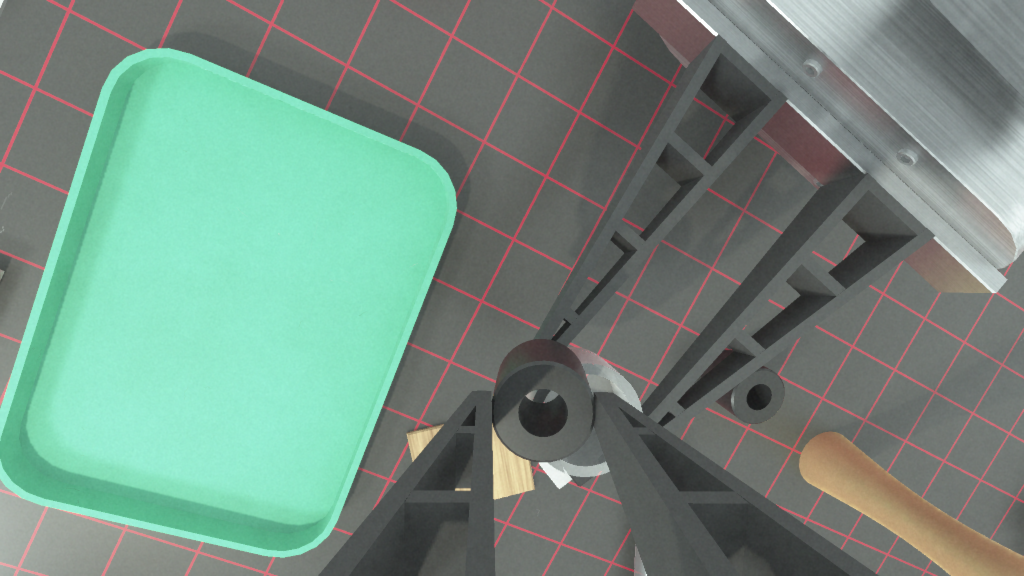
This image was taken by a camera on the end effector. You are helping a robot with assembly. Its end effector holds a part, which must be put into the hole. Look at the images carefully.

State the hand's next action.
Swing the part's rear end 4 degrees right and 4 degrees up in the image, pivoting on its leading end. Shift the part 11.8 mm right and 10.2 mm down in the image. Then push it straight in.

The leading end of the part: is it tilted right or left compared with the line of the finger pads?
Right

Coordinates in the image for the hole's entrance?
(586, 420)

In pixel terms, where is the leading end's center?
(541, 382)

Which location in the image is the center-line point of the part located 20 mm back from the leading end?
(542, 406)

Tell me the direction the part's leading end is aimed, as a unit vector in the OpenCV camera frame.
[0.03, -0.11, 0.99]

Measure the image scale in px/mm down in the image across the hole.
3.8

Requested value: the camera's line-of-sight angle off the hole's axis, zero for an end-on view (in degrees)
17 degrees

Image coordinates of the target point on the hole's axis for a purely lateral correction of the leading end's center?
(586, 421)

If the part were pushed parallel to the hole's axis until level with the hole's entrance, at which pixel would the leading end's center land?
(540, 381)

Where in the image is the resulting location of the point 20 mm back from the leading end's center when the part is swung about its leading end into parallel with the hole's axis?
(548, 400)
